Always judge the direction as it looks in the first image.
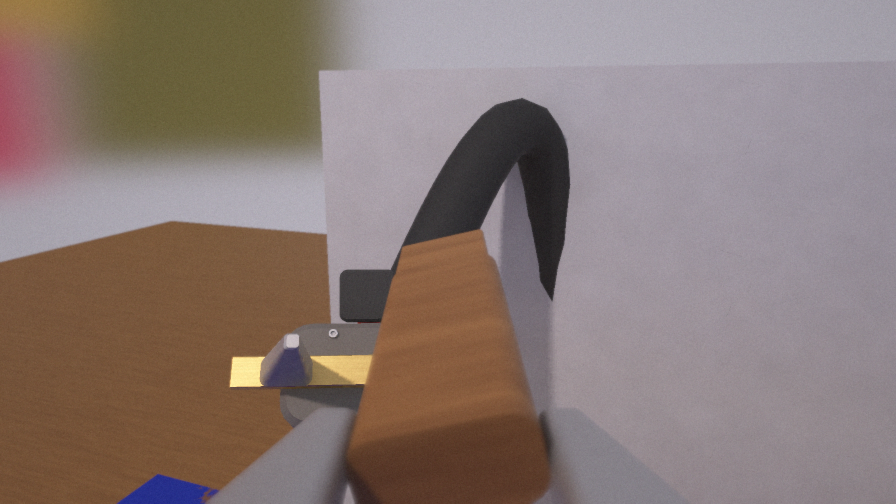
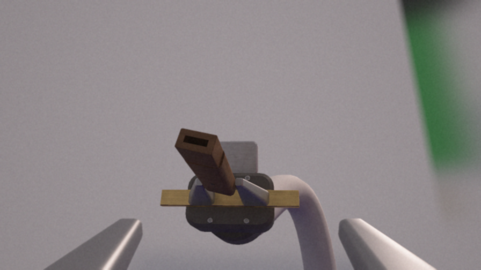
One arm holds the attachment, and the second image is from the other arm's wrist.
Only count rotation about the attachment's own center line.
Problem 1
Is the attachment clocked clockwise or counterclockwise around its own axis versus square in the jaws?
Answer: counterclockwise

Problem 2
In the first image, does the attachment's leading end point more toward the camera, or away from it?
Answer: away

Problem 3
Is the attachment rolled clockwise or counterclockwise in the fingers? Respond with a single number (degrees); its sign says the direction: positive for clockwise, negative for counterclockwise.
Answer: -13.1

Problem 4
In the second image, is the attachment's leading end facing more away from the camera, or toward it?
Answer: toward
